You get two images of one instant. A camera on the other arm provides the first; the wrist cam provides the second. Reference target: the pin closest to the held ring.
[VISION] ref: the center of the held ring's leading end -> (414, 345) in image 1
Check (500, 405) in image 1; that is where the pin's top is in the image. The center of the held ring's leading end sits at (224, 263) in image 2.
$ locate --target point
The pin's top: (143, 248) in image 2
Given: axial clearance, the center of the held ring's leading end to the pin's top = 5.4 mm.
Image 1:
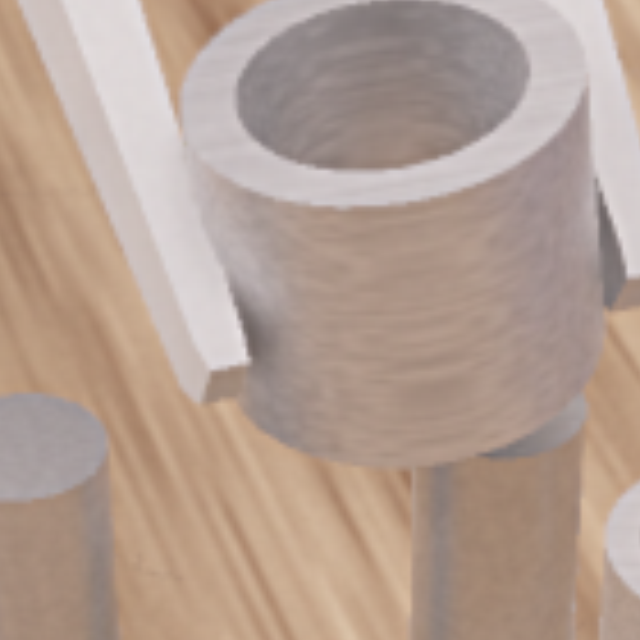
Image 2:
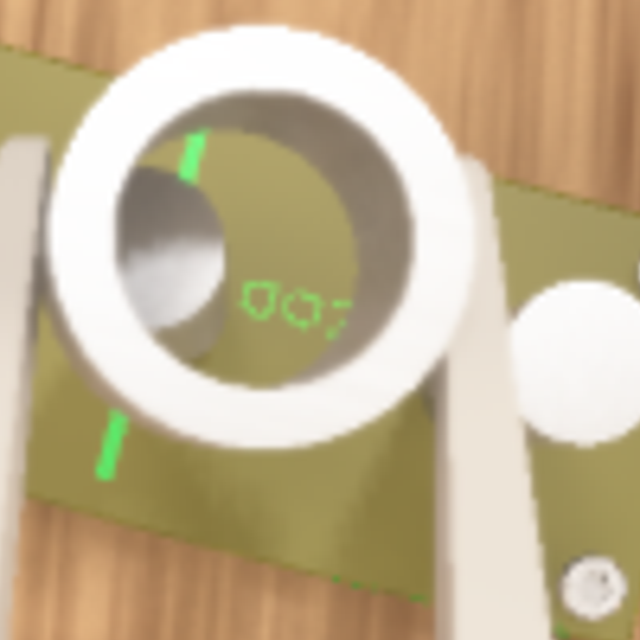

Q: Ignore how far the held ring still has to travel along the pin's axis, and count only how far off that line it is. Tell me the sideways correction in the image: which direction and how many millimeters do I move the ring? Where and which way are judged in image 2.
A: Left, 5.6 mm
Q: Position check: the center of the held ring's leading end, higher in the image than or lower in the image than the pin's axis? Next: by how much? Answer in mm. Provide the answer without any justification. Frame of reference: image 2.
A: 1.4 mm lower
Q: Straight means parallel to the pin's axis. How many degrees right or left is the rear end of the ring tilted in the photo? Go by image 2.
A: 7° right.
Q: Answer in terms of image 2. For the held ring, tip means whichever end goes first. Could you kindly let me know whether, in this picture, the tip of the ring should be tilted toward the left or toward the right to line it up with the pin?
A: The tip should be tilted toward the right.
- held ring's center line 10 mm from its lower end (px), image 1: (398, 218)
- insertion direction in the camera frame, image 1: [0.01, 0.72, 0.70]
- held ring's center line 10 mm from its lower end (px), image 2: (243, 250)
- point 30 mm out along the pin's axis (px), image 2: (122, 202)
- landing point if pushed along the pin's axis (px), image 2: (224, 269)
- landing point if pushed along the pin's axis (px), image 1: (413, 413)
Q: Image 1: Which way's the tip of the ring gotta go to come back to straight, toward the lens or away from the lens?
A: Toward
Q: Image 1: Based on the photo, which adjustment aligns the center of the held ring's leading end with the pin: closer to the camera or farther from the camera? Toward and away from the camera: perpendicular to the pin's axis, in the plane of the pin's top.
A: farther
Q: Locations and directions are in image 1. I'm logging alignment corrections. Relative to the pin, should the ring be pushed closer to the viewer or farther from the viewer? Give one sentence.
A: It should be pushed farther from the viewer.
